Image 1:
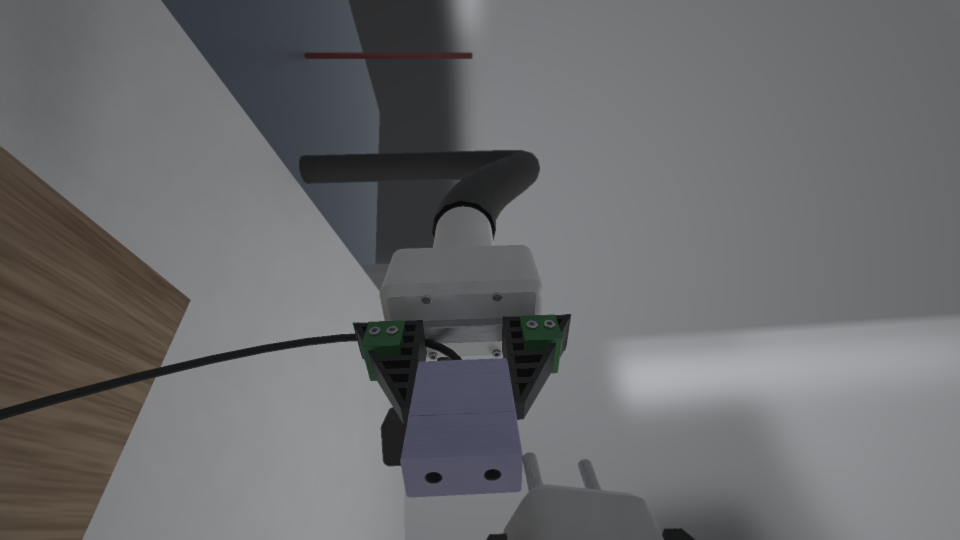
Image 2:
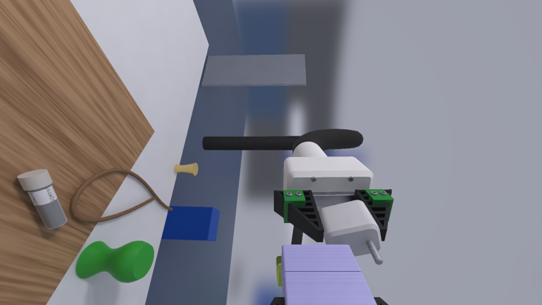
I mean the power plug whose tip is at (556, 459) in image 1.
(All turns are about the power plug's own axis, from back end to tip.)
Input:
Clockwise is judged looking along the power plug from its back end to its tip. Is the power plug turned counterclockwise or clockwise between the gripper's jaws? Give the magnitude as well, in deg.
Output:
clockwise, 19°
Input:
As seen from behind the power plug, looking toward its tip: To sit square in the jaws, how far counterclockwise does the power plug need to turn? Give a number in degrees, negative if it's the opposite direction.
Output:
19
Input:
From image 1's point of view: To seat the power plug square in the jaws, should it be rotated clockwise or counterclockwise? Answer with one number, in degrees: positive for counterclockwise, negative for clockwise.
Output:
19
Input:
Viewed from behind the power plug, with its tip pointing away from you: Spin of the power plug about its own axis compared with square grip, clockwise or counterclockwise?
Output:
clockwise
